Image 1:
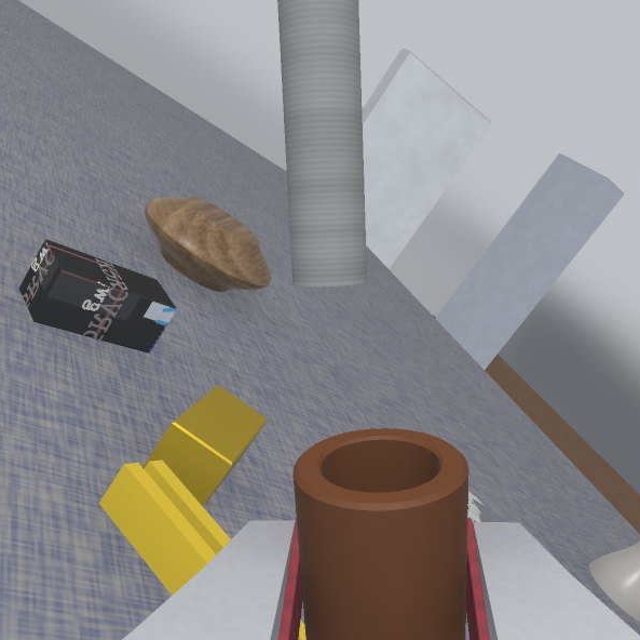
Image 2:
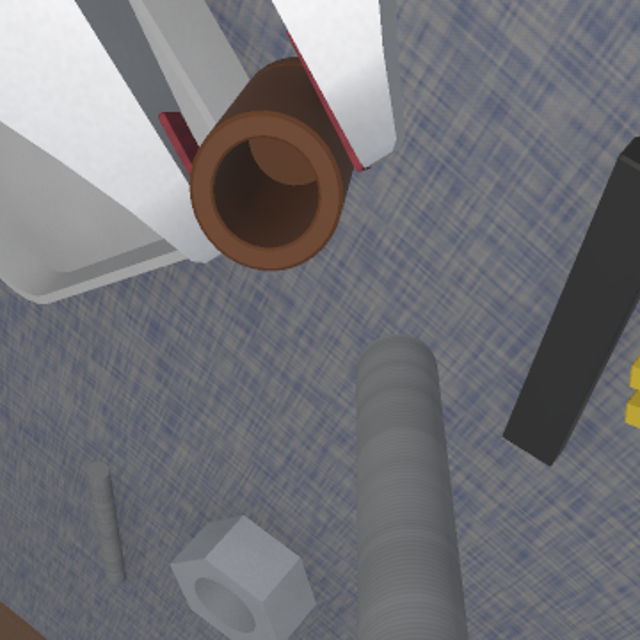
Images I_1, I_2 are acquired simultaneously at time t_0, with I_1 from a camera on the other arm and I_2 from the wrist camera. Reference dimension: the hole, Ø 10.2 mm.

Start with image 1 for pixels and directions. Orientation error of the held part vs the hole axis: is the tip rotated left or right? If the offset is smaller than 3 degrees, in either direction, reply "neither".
neither
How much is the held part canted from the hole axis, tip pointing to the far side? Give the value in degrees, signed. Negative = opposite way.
-7.7
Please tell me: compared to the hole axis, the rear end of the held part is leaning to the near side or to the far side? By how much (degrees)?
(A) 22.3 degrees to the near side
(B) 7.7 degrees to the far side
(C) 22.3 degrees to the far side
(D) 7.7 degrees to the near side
B
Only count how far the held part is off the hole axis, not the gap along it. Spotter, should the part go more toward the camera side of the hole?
Yes
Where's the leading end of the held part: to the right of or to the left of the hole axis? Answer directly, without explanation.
left
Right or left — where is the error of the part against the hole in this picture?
Left
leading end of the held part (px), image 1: [330, 283]
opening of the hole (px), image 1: [380, 461]
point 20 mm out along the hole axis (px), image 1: [372, 221]
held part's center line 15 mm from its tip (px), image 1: [323, 129]
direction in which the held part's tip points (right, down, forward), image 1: [0.04, 0.97, 0.22]
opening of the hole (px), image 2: [265, 194]
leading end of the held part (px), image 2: [396, 371]
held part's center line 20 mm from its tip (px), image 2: [404, 493]
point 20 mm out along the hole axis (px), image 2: [234, 258]
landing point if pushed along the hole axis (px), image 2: [400, 327]
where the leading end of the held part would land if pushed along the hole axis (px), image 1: [335, 389]
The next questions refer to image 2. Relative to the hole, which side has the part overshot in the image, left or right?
Right
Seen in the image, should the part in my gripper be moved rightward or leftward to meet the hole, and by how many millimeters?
Leftward, 16 mm
